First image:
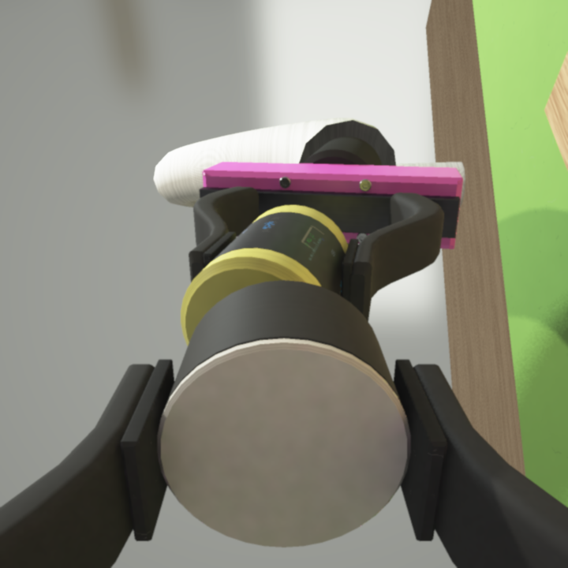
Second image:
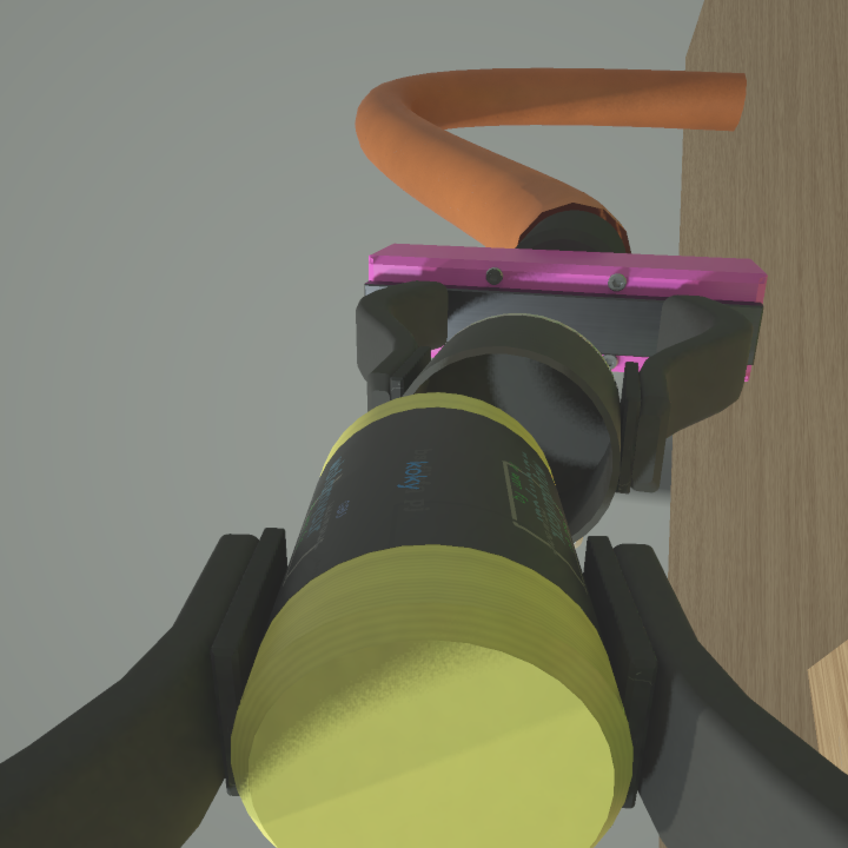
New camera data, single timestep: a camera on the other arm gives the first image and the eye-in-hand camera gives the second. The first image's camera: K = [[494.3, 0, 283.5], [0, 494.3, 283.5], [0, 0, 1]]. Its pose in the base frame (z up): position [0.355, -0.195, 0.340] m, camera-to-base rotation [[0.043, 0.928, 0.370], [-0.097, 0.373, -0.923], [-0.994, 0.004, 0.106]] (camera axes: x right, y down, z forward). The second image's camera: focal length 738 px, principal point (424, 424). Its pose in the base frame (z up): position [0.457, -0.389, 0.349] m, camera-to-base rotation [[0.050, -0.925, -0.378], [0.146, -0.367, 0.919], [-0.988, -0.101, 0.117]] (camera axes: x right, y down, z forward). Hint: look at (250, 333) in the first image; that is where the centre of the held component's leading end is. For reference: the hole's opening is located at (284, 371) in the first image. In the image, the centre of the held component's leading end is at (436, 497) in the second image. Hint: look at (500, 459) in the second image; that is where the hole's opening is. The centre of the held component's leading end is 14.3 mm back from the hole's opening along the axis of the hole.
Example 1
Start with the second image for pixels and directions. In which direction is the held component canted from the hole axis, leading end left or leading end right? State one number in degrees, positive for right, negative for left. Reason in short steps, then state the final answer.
Leading end at (436, 497)
50 mm back along its center line: (430, 766)
If it were straight, that would be at (308, 749)
The difference has a component of 118.7 px right
At about 11.5 px/mm, that's 118.7 / 11.5 = 10.3 mm
Its rear end leans asin(10.3 / 50) = 12° that way, so its leading end points left
=> -12
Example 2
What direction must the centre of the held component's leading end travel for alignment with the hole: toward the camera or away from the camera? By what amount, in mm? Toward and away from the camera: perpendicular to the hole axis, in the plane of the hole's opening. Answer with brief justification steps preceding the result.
Leading end at (436, 497), hole at (500, 459)
Gap along the axis ≈ 14.3 mm
Pushed straight in, it lands at (455, 458)
Its miss has a component of 17.8 px away from the camera
Scale that way ≈ 5.43 px/mm
Offset = 17.8 / 5.43 = 3.3 mm
=> toward, 3.3 mm
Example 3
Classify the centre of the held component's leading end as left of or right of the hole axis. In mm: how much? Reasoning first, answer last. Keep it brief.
Leading end at (436, 497), hole at (500, 459)
Gap along the axis ≈ 14.3 mm
Pushed straight in, it lands at (455, 458)
Its miss has a component of 40.9 px left
Scale that way ≈ 6.06 px/mm
Offset = 40.9 / 6.06 = 6.7 mm
=> left, 6.7 mm
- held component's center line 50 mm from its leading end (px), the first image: (294, 259)
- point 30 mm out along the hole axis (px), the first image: (284, 307)
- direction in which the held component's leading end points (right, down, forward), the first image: [-0.22, 0.37, -0.90]
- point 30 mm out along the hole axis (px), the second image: (465, 552)
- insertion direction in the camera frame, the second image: [0.24, -0.36, 0.90]
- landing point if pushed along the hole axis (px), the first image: (245, 367)
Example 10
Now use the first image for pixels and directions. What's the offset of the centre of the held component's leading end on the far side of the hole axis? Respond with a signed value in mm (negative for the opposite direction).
-0.3
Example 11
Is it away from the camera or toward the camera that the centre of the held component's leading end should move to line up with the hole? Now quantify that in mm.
away, 0.3 mm
